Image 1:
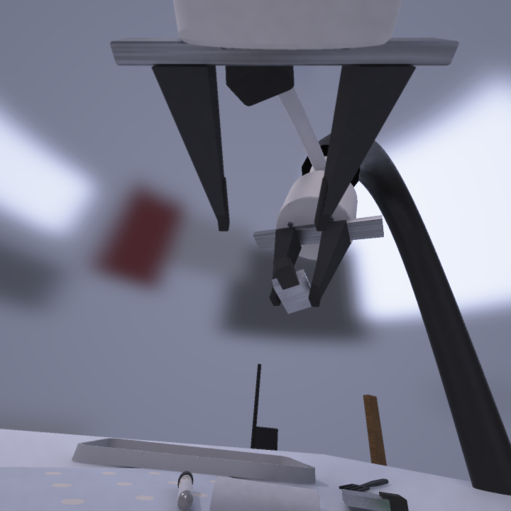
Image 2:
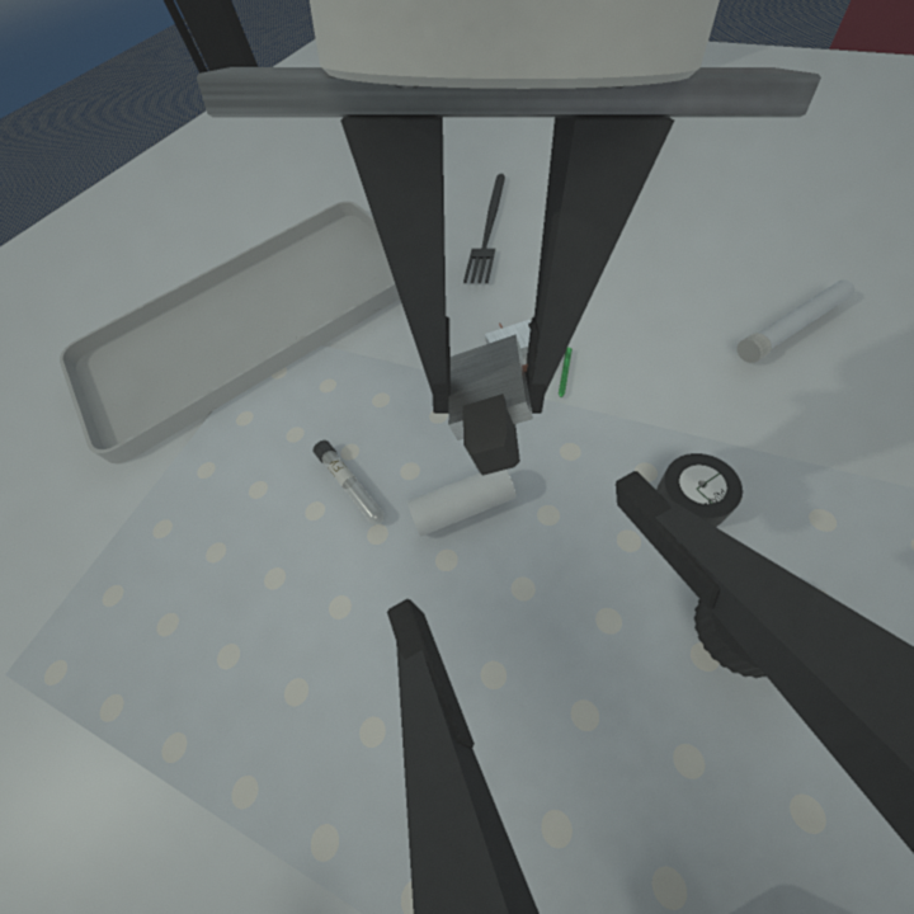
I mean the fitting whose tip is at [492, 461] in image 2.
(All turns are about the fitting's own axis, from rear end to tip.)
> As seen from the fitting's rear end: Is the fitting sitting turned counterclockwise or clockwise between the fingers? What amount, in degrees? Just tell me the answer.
22 degrees clockwise
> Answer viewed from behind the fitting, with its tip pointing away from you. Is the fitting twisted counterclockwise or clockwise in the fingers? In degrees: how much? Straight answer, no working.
22 degrees clockwise
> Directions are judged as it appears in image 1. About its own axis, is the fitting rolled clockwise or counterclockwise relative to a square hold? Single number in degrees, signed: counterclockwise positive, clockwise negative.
22
